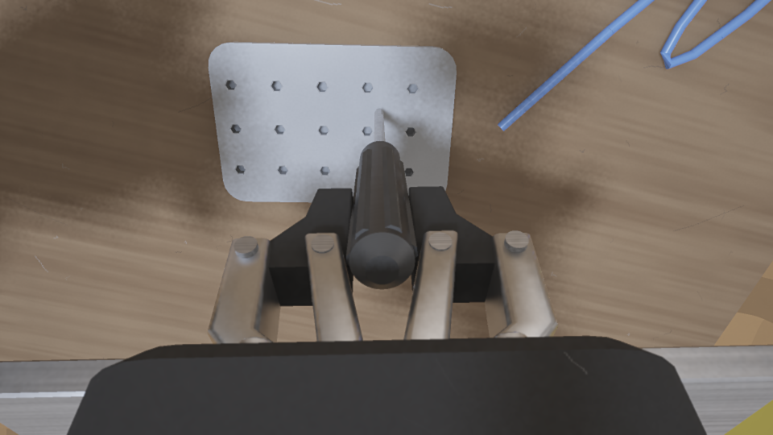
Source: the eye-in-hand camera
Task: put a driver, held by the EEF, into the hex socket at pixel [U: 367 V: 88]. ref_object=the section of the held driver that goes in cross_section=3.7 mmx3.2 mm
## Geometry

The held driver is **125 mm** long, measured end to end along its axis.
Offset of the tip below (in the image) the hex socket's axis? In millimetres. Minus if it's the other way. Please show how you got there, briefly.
Tip at (379, 112), hex socket at (367, 88)
Gap along the axis ≈ 1.6 mm
Pushed straight in, it lands at (379, 111)
Its miss has a component of 23.4 px down in the image
Scale that way ≈ 2.44 px/mm
Offset = 23.4 / 2.44 = 9.6 mm
Answer: 9.6
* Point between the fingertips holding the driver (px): (380, 208)
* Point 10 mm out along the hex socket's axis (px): (367, 92)
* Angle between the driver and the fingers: 21 deg
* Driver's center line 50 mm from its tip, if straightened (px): (379, 146)
